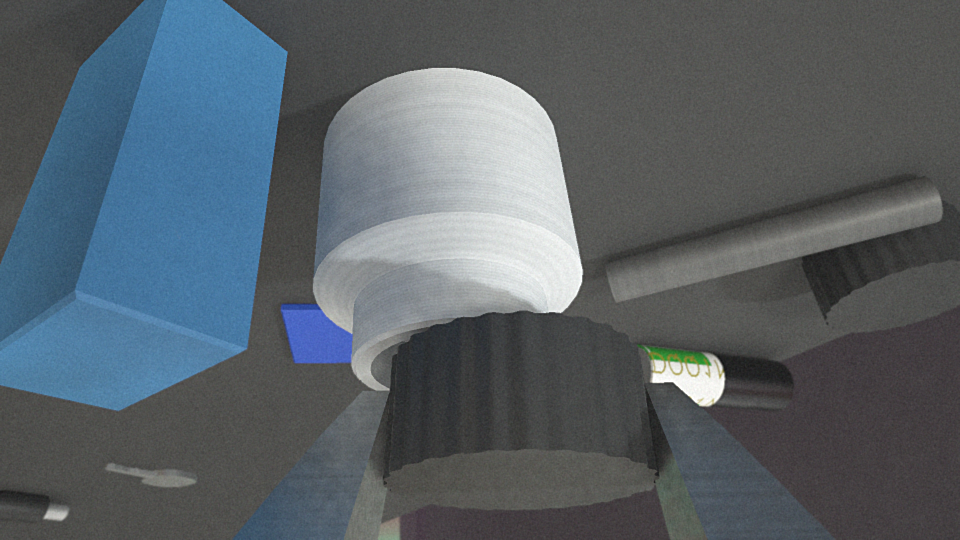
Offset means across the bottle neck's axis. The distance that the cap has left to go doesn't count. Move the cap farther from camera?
Yes

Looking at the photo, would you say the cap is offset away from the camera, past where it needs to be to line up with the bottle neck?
No

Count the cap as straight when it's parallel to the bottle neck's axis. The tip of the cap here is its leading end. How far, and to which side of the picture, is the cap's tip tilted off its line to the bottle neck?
4° to the right

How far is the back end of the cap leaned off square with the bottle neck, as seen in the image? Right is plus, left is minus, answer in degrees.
-4°

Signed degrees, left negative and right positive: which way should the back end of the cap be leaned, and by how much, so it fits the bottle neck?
+4°

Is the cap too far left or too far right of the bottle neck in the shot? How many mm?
Right, 10.6 mm
